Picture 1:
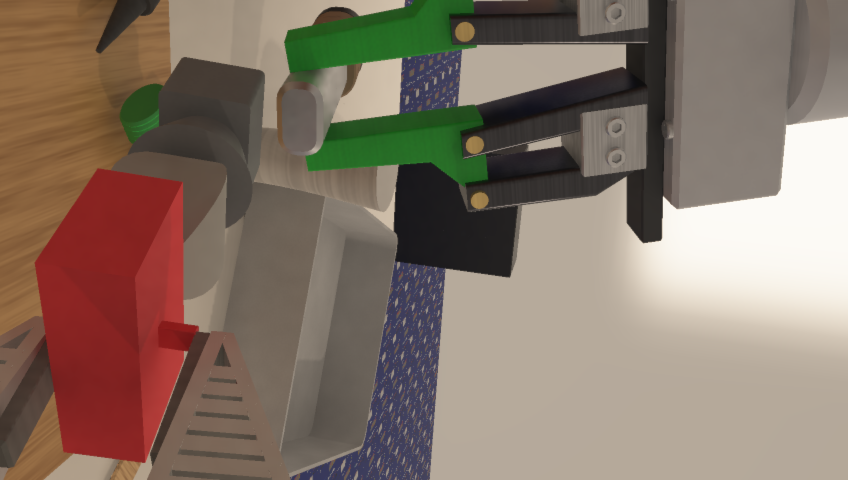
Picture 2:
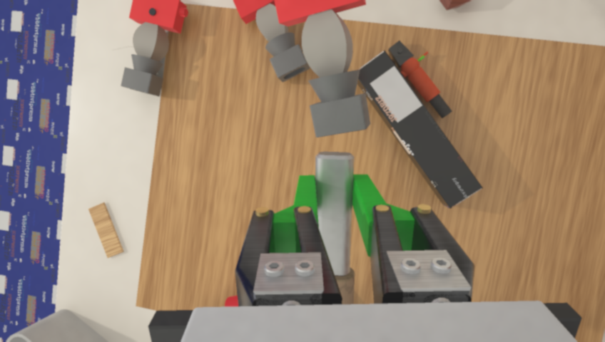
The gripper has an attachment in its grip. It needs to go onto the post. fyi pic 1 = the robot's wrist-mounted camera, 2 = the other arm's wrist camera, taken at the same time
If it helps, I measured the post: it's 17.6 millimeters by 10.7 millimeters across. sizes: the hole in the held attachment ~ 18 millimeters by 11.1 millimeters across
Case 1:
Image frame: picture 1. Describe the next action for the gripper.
Swing the attachment's rear end 12 degrees up in the image, pivoting on its leading end. Roll it 7 degrees counterclockwise, as seen from its rear end. Shift the attachment 0.015 m right and 0.004 m down in the image. Then push it straight on.
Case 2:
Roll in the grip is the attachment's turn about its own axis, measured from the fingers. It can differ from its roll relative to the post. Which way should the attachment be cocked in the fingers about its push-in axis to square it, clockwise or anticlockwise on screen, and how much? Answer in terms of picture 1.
anticlockwise, 5°
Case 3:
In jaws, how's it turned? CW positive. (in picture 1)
+5°
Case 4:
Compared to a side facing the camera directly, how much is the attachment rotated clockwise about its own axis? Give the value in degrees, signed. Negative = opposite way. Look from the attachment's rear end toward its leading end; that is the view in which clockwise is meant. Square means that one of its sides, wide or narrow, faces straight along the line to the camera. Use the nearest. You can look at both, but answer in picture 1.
-20
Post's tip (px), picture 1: (299,121)
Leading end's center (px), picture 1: (221,114)
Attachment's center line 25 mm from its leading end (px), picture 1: (191,176)
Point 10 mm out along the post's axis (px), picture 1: (292,134)
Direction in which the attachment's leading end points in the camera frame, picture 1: [0.03, -0.60, 0.80]
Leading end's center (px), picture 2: (343,130)
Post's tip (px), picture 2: (334,153)
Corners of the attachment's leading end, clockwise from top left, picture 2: (315,138), (323,131), (370,123), (366,129)
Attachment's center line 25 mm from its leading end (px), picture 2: (334,79)
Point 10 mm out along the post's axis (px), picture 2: (335,131)
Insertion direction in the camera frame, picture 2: [0.00, 0.96, 0.27]
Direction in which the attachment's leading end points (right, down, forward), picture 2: [0.20, 0.95, 0.22]
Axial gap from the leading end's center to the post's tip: 0.008 m
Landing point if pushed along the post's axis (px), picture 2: (343,147)
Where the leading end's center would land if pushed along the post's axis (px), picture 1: (230,104)
